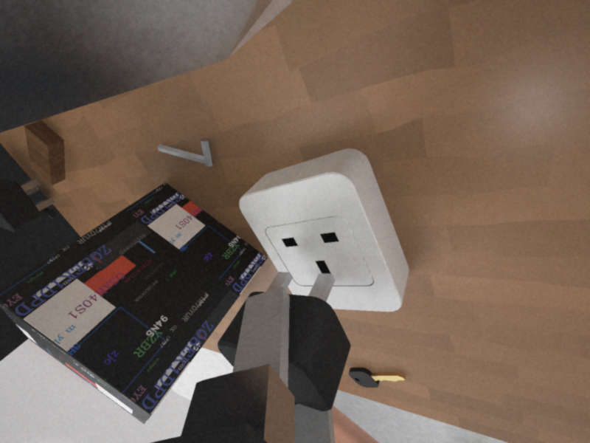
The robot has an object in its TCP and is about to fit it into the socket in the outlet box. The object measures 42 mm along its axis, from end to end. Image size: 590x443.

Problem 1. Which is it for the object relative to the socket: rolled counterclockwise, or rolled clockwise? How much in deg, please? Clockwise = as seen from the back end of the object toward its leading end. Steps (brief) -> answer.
Across its leading end, its midline runs from [288, 287] to [340, 291]
Matched to the socket, that would run from [289, 289] to [340, 289]
So it's rolled about 5° clockwise
=> clockwise, 5°
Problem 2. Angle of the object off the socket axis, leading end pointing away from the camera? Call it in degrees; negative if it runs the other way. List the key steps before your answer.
Leading end at [313, 289]
20 mm back along its center line: [295, 326]
If it were straight, that would be at [294, 324]
The difference has a component of 0.6 px farther from the camera
At about 1.16 px/mm, that's 0.6 / 1.16 = 0.5 mm
Its back end leans asin(0.5 / 20) = 1° that way, so its leading end points closer to the camera
=> -1
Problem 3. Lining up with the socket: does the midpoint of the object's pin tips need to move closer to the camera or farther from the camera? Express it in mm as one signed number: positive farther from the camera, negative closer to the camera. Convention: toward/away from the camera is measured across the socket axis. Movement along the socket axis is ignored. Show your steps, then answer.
Leading end at [313, 289], socket at [317, 255]
Gap along the axis ≈ 10.3 mm
Pushed straight in, it lands at [321, 273]
Its miss has a component of 13.8 px farther from the camera
Scale that way ≈ 1.33 px/mm
Offset = 13.8 / 1.33 = 10.4 mm
=> -10.4
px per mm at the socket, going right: 2.1
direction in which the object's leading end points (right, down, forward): [0.41, -0.60, 0.68]
